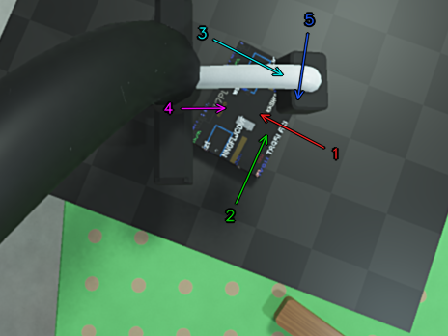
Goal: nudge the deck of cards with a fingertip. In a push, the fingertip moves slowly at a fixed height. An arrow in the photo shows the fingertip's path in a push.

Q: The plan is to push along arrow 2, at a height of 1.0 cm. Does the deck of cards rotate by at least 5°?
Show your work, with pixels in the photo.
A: The push goes from (236, 203) to (266, 135).
In the photo, it goes mostly up.
The center of mass is at (249, 109).
The push's line passes right of the center of mass.
Pushing up, right of the center of mass, turns it counterclockwise.
Answer: Yes
